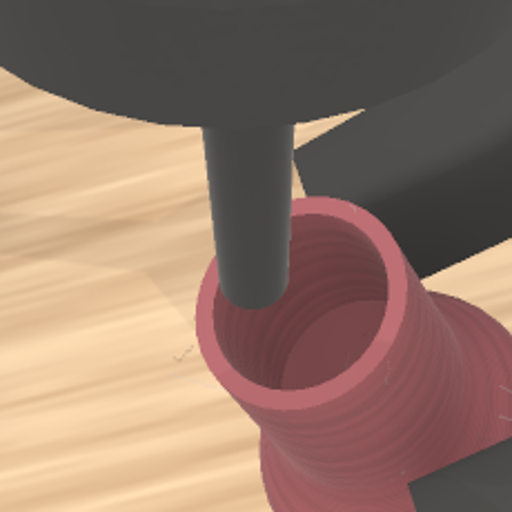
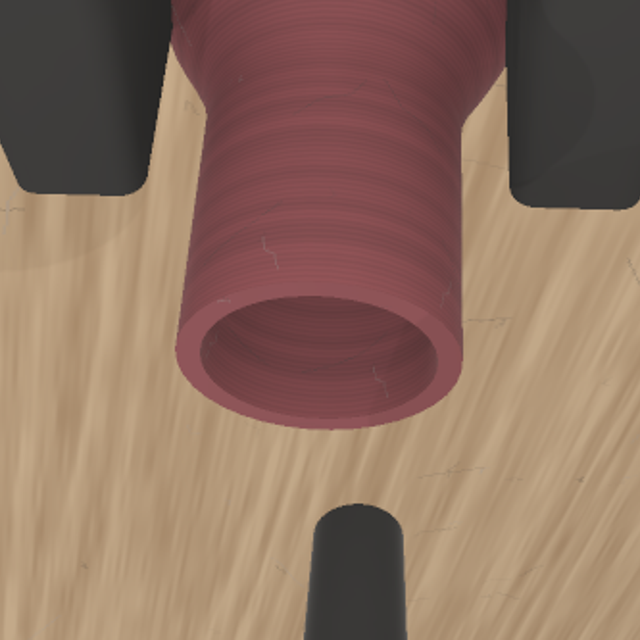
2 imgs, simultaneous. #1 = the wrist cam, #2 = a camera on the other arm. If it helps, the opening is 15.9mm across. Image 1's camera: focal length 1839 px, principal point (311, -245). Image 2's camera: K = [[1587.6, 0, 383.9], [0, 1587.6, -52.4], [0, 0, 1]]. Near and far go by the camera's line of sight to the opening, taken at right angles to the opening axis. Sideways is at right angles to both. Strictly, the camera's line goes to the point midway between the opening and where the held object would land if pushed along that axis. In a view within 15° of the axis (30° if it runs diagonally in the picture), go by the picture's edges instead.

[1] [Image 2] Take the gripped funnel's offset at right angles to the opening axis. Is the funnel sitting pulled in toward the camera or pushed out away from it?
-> Pushed out away from the camera, 0.9 mm.
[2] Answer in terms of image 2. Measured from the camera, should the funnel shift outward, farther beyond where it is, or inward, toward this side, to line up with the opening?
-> Inward
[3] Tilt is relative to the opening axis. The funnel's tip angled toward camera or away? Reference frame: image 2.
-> away
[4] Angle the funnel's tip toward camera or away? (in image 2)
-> toward
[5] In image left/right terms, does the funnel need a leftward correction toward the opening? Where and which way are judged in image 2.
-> Yes
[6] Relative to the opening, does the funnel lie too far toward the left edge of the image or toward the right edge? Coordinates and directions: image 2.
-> It lies too far toward the right edge.
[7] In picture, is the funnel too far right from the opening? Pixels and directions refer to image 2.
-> Yes
